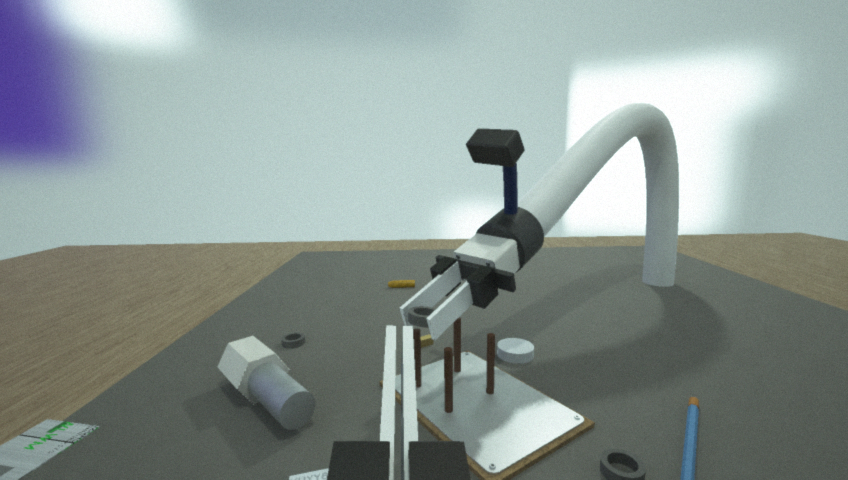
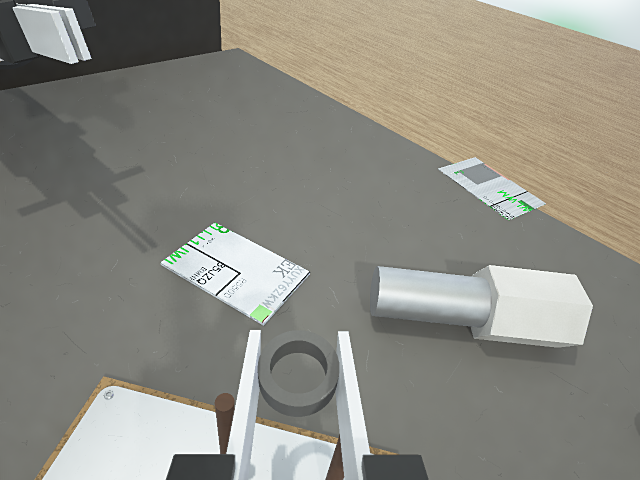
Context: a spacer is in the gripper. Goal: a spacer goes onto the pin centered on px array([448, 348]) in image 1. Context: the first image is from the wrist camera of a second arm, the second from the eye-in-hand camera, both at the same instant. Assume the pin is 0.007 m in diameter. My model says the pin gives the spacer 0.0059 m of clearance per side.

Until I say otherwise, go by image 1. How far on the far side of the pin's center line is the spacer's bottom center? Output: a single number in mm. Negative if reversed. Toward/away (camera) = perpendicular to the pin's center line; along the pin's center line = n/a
16

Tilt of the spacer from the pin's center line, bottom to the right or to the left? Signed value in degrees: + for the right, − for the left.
-4.9

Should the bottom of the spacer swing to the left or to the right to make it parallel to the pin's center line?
right
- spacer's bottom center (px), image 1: [423, 321]
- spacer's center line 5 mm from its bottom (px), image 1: [424, 315]
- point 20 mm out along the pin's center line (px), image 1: [448, 325]
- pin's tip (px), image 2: [224, 402]
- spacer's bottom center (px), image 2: [298, 377]
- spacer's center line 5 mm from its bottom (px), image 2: [298, 370]
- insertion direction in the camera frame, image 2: [-0.11, 0.74, 0.66]
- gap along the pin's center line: 17 mm
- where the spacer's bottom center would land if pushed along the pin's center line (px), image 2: [294, 401]
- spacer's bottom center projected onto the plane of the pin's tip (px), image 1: [424, 340]
